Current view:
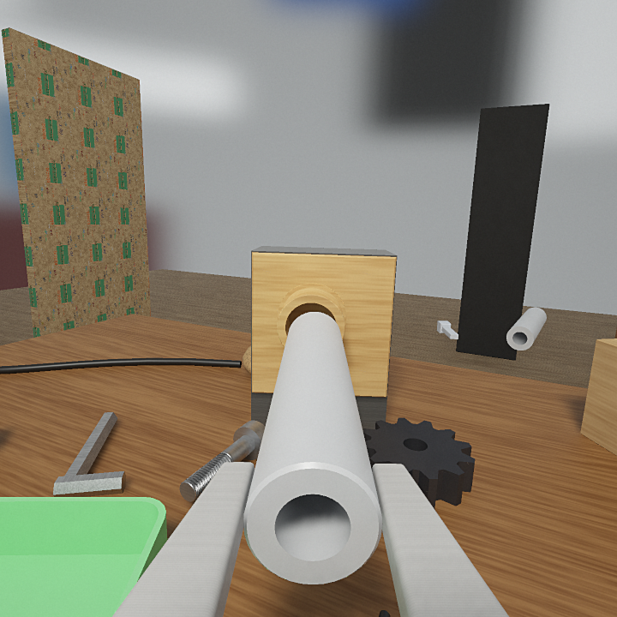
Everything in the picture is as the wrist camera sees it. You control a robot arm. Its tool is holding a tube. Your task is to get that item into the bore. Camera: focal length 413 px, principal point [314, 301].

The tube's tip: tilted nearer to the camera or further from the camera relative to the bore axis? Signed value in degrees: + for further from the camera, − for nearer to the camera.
0
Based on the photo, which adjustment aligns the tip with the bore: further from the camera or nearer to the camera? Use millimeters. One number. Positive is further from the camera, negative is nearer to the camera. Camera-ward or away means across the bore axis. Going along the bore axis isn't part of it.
-1.0
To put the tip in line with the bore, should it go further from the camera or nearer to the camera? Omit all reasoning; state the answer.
Nearer
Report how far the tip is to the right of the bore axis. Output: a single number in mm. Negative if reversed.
2.1
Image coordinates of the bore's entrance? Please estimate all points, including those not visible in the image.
[311, 328]
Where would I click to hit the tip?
[314, 337]
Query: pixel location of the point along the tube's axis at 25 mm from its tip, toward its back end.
[314, 353]
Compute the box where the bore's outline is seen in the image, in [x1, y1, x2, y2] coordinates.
[285, 302, 336, 352]
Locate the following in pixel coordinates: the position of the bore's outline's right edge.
[336, 329]
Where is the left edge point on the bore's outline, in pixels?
[285, 326]
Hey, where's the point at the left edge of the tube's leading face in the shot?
[288, 335]
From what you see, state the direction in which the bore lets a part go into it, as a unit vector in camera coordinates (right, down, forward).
[0.02, -0.20, 0.98]
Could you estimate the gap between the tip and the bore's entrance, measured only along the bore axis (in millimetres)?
14.3
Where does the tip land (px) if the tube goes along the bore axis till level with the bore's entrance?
[314, 330]
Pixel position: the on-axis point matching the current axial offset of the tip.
[310, 335]
